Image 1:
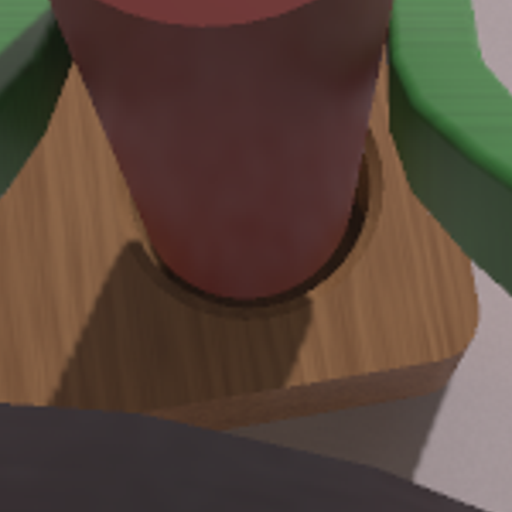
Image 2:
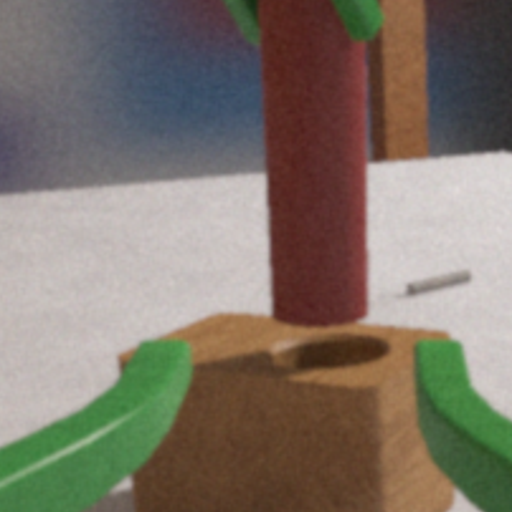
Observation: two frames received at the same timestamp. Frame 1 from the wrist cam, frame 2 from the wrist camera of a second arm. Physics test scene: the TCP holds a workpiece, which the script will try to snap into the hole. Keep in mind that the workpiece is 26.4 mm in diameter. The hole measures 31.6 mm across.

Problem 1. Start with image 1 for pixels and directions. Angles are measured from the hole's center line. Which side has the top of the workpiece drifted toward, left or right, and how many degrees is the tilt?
Right, 2°

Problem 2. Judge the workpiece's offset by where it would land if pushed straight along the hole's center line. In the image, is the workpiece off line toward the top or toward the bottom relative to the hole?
Toward the bottom

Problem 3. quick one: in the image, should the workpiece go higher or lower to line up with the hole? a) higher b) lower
a

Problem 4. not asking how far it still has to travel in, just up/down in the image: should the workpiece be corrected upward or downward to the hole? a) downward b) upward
b
